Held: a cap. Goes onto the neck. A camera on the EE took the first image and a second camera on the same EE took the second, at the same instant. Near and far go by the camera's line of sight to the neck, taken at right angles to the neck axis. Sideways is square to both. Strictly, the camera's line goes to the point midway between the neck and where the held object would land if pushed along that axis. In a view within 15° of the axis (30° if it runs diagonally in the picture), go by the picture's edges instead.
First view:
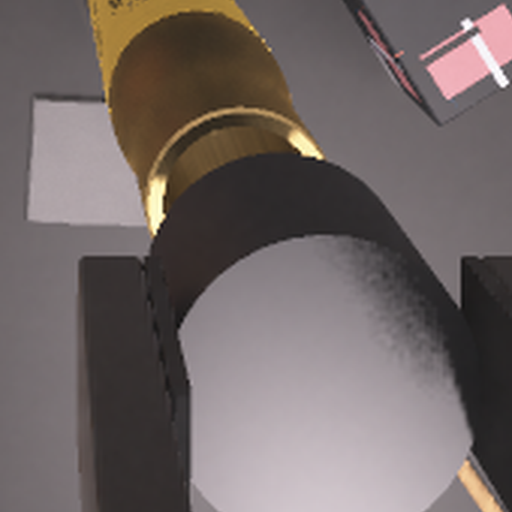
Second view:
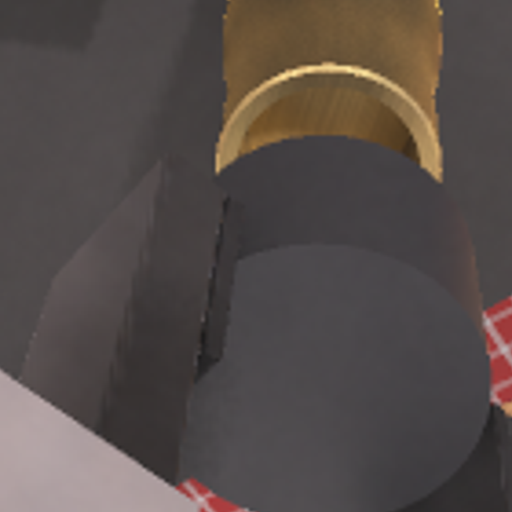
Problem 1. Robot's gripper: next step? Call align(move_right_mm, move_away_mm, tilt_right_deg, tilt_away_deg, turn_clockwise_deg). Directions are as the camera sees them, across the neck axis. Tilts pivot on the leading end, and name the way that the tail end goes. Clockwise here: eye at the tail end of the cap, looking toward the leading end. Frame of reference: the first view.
align(-0.2, 0.2, 0, 0, 0)
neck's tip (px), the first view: (241, 204)
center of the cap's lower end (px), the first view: (277, 282)
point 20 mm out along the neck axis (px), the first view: (271, 272)
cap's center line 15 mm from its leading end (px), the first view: (306, 351)
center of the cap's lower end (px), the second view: (322, 272)
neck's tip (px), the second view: (327, 174)
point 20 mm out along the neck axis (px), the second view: (325, 256)
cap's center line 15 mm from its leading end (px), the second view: (320, 349)
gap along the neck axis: 23.1 mm
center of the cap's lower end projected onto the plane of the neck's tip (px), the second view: (326, 175)
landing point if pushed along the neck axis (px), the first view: (242, 202)

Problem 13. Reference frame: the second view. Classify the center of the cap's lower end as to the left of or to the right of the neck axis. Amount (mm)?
0.2 mm left
